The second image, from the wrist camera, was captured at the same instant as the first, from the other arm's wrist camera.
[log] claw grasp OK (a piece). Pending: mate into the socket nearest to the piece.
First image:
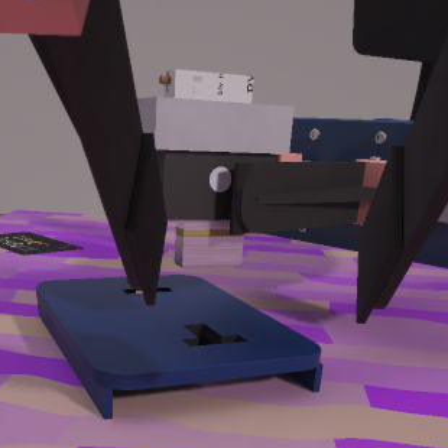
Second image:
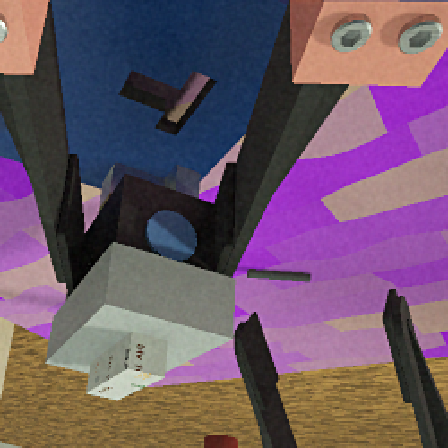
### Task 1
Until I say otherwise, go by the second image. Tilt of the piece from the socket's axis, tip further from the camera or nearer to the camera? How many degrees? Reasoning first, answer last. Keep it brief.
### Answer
If it were straight, the piece would be seen about 52° from end-on
It's seen about 51° from end-on
Its rear end leans 52 - 51 = 1° nearer to the camera, so its tip points further from the camera
Answer: Further, 1°
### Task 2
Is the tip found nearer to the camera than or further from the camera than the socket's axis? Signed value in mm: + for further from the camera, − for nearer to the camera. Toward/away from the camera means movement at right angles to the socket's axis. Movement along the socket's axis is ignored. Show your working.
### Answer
The second image: tip at [144, 182], socket at [160, 96]
The first image: tip at [198, 260], socket at [205, 333]
Let g be the gap along the axis, d the offset away from the second image's camera, and s the offset to the right in the second image
s ≈ -2.3 mm
In the second image it looks 23.8 mm out along the axis: 0.68 g + 0.73 d + 0.01 s = 23.8
In the first image it looks 27.7 mm out along the axis: 0.95 g - 0.24 d - 0.21 s = 27.7
Solving: g = 29.9 mm, d = 4.8 mm
Answer: 4.8
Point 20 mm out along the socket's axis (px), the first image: [209, 285]
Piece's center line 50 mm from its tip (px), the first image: [206, 121]
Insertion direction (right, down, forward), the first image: [-0.05, 0.93, 0.36]
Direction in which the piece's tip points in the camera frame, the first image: [-0.04, 0.94, 0.35]
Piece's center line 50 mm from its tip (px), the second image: [128, 332]
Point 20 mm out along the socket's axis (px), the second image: [156, 146]
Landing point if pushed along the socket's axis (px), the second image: [152, 108]
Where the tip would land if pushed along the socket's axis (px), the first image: [193, 334]
